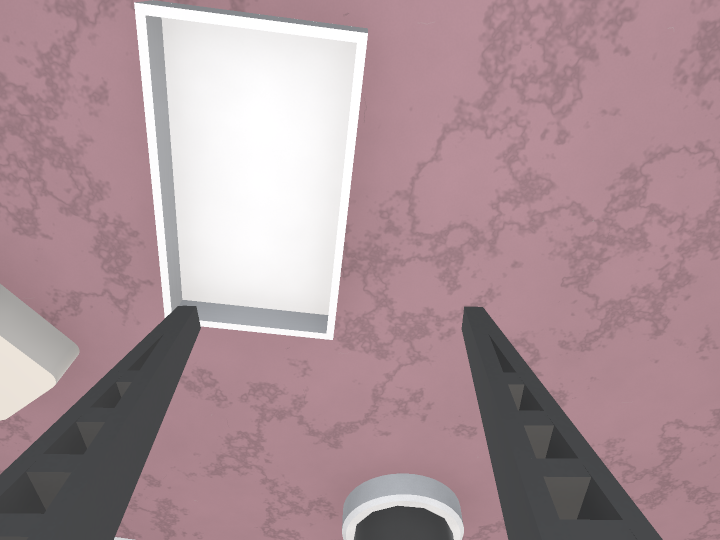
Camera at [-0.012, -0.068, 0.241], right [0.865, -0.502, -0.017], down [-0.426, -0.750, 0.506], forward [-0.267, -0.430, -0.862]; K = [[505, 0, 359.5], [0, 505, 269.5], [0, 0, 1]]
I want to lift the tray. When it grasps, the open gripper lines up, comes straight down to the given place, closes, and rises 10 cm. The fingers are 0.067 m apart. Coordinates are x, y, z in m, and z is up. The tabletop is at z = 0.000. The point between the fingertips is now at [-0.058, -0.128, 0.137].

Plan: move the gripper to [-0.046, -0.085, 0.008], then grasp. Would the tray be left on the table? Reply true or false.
false
